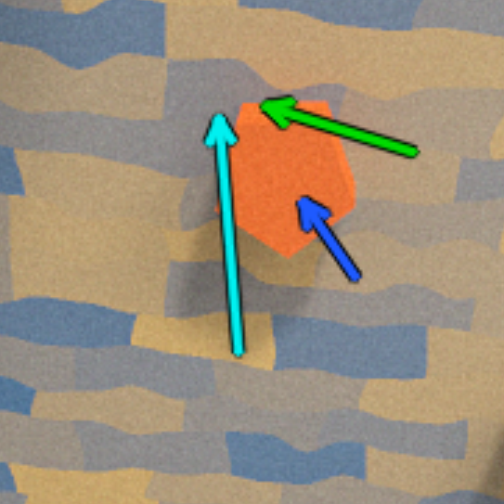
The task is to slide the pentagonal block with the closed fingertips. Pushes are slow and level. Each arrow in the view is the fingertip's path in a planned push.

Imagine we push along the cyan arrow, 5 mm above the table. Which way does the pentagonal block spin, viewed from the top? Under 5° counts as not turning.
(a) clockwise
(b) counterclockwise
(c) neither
a
